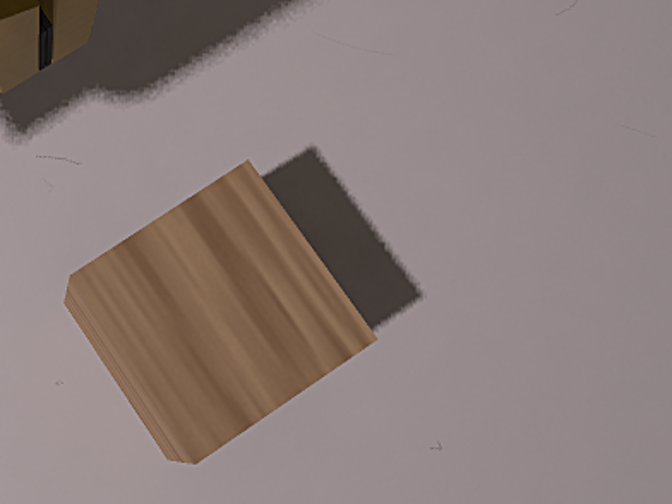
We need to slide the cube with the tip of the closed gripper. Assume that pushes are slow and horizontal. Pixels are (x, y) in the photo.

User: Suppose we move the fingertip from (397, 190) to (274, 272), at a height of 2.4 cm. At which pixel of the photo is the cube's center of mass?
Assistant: (205, 319)

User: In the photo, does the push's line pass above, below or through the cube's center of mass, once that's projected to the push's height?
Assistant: Through it

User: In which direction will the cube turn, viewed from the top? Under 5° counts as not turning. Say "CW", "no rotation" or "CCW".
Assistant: no rotation
